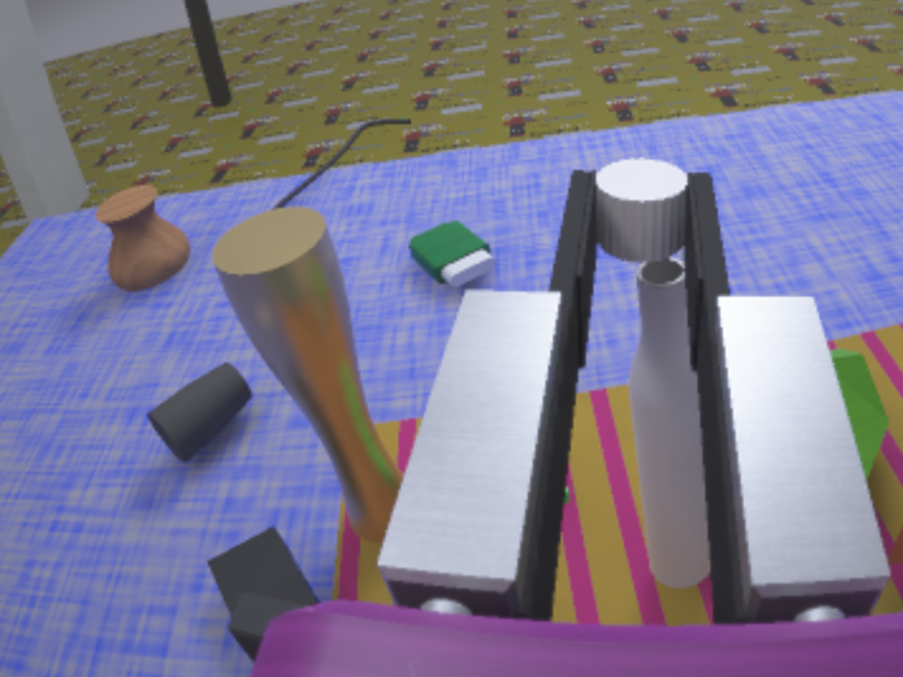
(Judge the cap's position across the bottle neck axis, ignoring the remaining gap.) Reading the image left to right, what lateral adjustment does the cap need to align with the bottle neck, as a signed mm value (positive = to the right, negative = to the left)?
+4.1 mm
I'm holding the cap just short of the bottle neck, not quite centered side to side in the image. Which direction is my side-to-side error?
Leftward.
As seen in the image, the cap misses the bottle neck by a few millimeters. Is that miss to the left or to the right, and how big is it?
To the left, 4.1 mm
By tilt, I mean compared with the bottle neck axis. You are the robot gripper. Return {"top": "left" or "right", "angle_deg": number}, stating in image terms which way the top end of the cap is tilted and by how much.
{"top": "right", "angle_deg": 5}
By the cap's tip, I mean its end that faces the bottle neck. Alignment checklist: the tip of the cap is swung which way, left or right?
left
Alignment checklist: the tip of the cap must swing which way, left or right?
right
